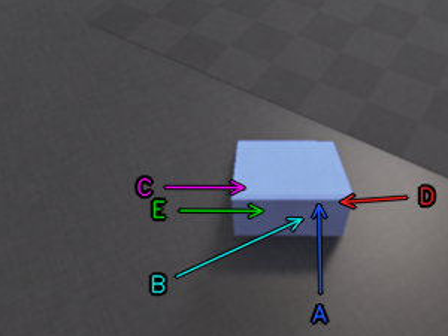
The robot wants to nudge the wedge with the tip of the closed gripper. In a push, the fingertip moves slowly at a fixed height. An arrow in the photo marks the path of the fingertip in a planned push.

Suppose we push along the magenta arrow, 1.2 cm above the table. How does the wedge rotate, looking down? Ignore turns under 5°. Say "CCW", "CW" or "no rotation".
no rotation
